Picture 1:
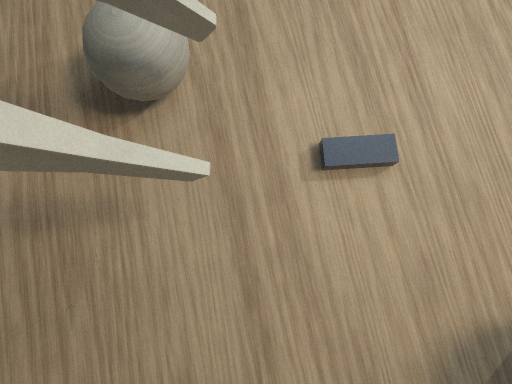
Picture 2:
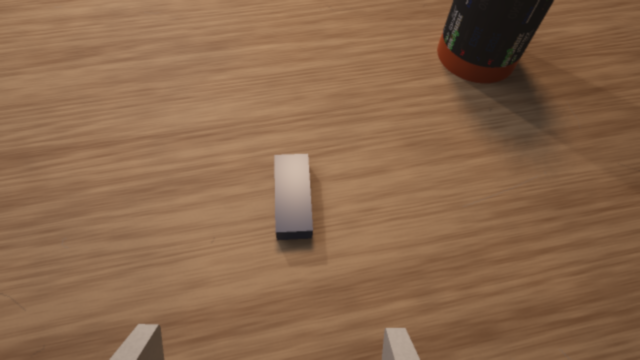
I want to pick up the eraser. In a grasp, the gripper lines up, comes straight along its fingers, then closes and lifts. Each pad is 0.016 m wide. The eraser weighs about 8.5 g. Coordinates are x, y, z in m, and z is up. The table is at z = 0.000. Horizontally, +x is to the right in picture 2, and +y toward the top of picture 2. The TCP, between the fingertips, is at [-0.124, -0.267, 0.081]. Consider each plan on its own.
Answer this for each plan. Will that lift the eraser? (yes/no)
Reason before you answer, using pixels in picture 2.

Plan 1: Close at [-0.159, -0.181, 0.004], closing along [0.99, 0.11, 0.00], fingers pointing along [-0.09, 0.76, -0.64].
Open fingertips: [170, 210] and [287, 201]
Their height above the table: 0.004 m
Way in: a finger hits the eraser at [299, 226].
Answer: no

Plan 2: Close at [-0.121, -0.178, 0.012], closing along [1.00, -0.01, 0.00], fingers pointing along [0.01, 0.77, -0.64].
Open fingertips: [237, 193] and [355, 196]
Their height above the table: 0.012 m
Way in: clear.
The fingers overlap it by 0.007 m from their tips.
Width at the pads: 0.020 m
Once gripped, the pads press on it about 5° from head-on.
Weight: about 8.5 g
Center of mass: [292, 195]
The pads can hold that.
Answer: yes
